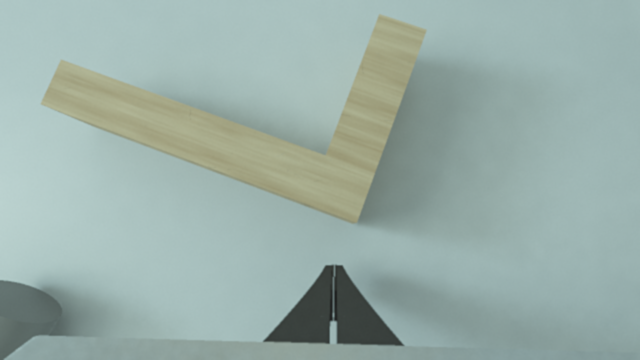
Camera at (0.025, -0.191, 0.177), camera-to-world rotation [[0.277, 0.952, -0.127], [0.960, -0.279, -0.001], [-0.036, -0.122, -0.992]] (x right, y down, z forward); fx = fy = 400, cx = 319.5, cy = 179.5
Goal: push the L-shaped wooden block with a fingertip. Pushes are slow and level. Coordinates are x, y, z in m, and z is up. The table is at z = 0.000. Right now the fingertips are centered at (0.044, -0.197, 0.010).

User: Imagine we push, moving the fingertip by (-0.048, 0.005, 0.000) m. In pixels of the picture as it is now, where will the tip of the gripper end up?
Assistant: (312, 163)

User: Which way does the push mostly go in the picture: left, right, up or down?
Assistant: up

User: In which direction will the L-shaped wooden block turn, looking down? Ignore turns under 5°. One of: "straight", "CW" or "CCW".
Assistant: CCW
